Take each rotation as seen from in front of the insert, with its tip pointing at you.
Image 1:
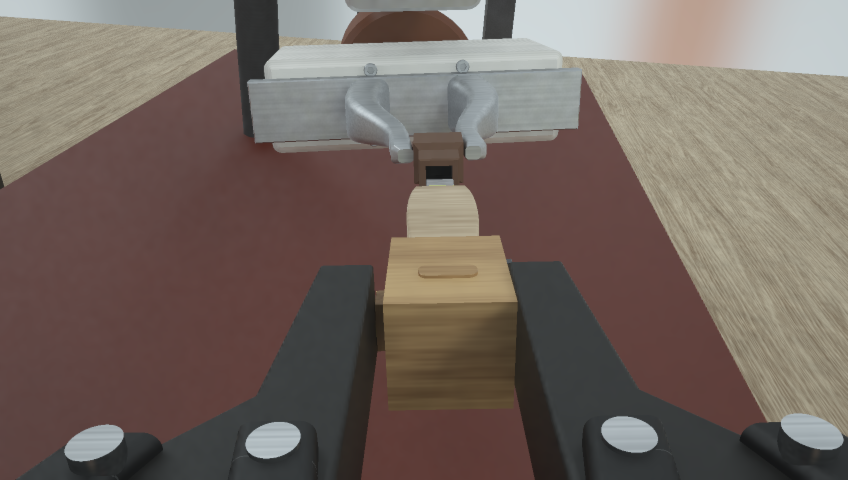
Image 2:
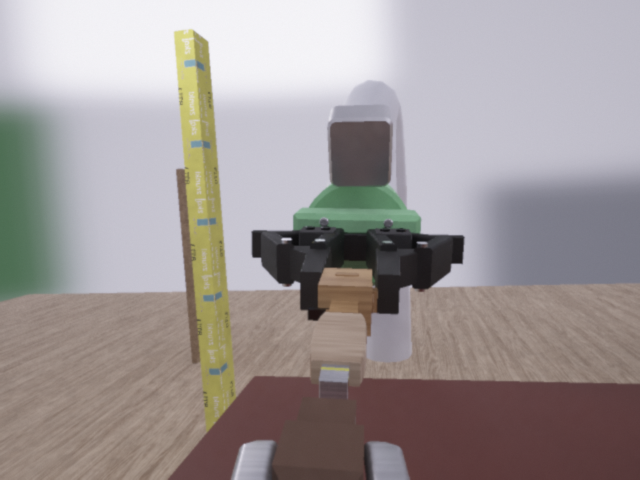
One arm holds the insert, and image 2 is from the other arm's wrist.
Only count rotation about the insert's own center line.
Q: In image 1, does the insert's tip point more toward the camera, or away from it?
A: away
